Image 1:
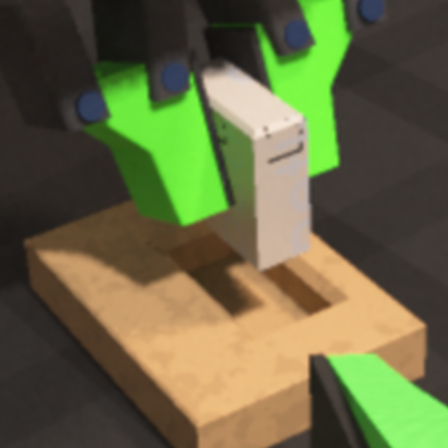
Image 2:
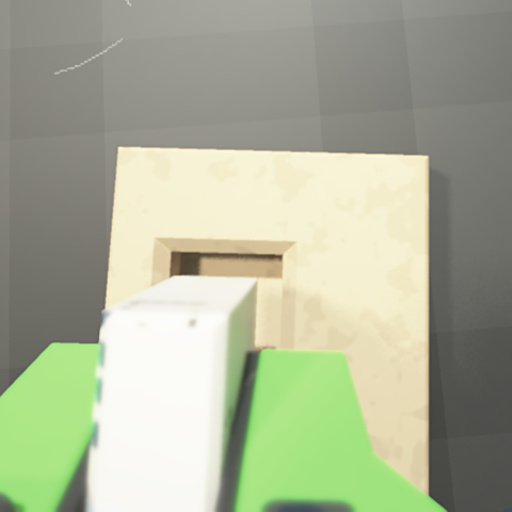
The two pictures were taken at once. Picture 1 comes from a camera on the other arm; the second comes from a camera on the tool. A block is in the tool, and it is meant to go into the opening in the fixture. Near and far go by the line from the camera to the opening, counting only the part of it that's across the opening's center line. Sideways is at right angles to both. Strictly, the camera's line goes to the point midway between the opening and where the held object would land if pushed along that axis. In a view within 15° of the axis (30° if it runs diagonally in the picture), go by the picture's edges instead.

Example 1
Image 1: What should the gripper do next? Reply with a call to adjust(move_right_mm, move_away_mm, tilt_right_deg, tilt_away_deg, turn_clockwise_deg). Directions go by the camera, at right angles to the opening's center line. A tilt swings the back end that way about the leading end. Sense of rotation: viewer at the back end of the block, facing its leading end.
adjust(0.0, 1.0, 0, 0, 0)
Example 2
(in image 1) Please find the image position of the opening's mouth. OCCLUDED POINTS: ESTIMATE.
(245, 269)
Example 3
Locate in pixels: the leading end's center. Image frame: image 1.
(243, 229)
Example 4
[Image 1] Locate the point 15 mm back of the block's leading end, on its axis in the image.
(240, 156)
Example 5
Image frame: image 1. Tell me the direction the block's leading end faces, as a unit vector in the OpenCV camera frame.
[0.10, 0.83, 0.55]
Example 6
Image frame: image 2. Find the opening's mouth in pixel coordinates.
(219, 371)
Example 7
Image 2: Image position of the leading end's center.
(211, 384)
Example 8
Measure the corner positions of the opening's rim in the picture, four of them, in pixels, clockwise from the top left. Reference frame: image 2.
(167, 252), (282, 255), (273, 498), (151, 495)
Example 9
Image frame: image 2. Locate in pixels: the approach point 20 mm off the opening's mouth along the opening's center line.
(188, 422)
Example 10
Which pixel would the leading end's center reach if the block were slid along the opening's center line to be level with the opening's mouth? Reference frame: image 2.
(223, 365)
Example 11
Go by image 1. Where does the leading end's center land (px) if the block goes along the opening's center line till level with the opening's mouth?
(245, 272)
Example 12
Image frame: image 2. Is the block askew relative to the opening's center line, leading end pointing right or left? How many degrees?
0°
